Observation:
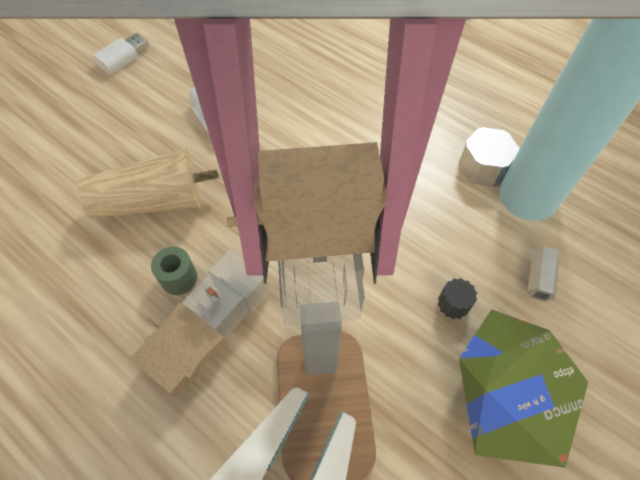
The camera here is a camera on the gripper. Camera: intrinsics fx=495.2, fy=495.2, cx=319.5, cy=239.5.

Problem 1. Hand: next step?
It's lined up and straight, so slide it straight on.

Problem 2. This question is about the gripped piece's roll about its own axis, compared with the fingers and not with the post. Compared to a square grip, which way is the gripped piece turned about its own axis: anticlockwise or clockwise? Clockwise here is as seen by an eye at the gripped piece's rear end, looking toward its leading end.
anticlockwise
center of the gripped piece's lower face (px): [320, 293]
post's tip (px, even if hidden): [320, 313]
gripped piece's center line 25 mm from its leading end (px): [320, 257]
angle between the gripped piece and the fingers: 22 degrees
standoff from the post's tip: 16.9 mm
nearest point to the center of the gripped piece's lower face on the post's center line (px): [320, 294]
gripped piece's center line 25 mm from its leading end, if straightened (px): [319, 257]
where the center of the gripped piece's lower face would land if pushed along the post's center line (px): [320, 313]
